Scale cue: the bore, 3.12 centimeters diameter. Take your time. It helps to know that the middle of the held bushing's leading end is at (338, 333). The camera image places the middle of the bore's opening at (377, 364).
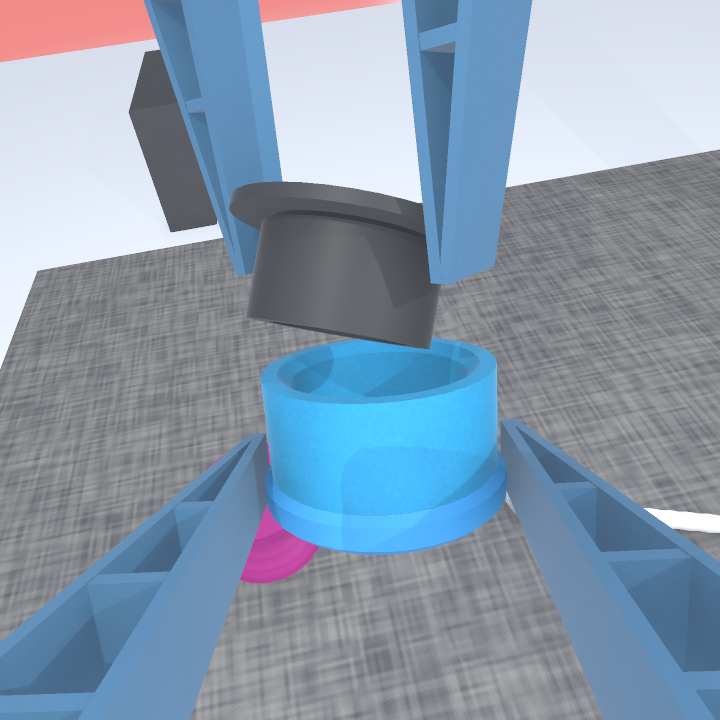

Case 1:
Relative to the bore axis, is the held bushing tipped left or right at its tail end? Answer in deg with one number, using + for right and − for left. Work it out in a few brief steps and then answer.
Leading end at (338, 333)
10 mm back along its center line: (349, 272)
If it were straight, that would be at (333, 271)
The difference has a component of 15.3 px right
At about 6.29 px/mm, that's 15.3 / 6.29 = 2.4 mm
Its tail end leans asin(2.4 / 10) = 14° that way, so its leading end points left
Answer: 14
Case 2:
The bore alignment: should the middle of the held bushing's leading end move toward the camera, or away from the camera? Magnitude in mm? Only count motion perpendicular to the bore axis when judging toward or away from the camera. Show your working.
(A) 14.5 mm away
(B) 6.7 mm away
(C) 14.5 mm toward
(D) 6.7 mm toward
Leading end at (338, 333), bore at (377, 364)
Gap along the axis ≈ 7.5 mm
Pushed straight in, it lands at (342, 377)
Its miss has a component of 11.1 px toward the camera
Scale that way ≈ 1.66 px/mm
Offset = 11.1 / 1.66 = 6.7 mm
Answer: B
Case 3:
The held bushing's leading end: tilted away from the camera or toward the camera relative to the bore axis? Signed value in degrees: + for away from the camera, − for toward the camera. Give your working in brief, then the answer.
If it were straight, the held bushing would be seen about 77° from end-on
It's seen about 91° from end-on
Its tail end leans 91 - 77 = 14° away from the camera, so its leading end points toward the camera
Answer: -14
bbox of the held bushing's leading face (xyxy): [246, 317, 430, 349]
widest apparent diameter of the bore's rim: 179 px
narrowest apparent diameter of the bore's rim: 49 px
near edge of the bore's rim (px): (382, 392)
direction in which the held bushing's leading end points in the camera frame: [-0.17, 0.99, 0.01]
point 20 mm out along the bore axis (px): (369, 248)
